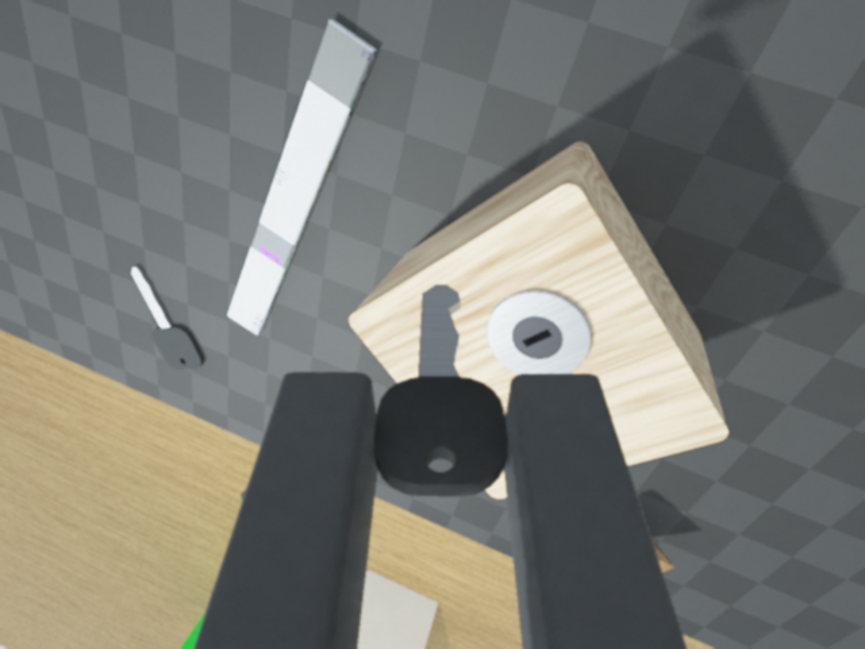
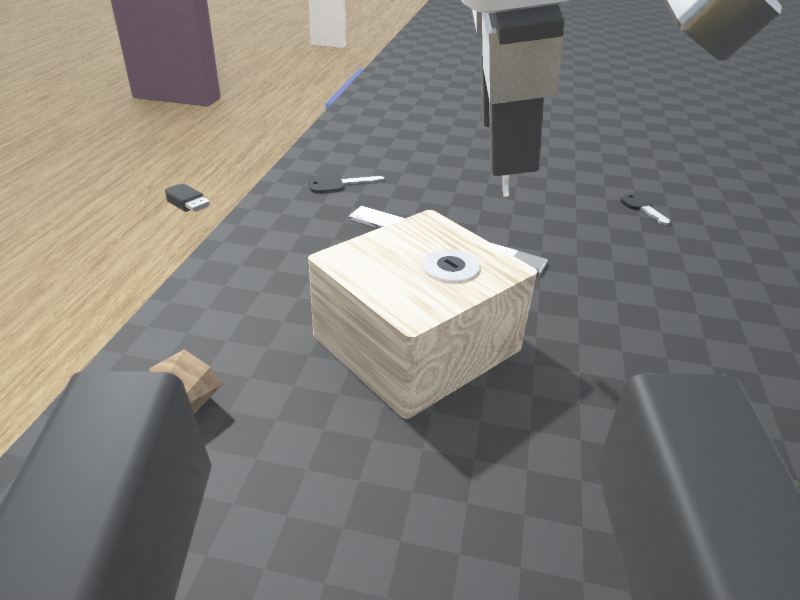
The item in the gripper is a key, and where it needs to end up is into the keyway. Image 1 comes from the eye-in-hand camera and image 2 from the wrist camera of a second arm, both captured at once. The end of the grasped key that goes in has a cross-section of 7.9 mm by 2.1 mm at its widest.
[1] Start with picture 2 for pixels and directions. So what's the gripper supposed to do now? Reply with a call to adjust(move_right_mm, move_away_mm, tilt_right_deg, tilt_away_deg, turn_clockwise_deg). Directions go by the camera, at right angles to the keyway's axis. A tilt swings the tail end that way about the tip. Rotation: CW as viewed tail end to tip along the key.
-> adjust(-21.6, -23.7, 6, 18, -39)
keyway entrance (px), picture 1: (536, 338)
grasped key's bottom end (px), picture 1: (441, 288)
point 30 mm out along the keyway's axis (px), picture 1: (519, 410)
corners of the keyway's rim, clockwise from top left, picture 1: (521, 340), (547, 328), (552, 335), (526, 347)
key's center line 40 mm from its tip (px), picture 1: (440, 457)
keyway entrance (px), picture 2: (451, 263)
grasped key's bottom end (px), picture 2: (505, 195)
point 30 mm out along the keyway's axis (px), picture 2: (456, 208)
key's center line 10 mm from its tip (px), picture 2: (505, 179)
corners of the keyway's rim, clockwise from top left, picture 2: (443, 260), (447, 259), (459, 266), (455, 268)
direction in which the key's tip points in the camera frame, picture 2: [0.13, 0.59, 0.80]
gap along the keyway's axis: 27.3 mm
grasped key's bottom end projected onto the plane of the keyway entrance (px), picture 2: (498, 243)
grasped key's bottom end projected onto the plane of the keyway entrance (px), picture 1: (472, 240)
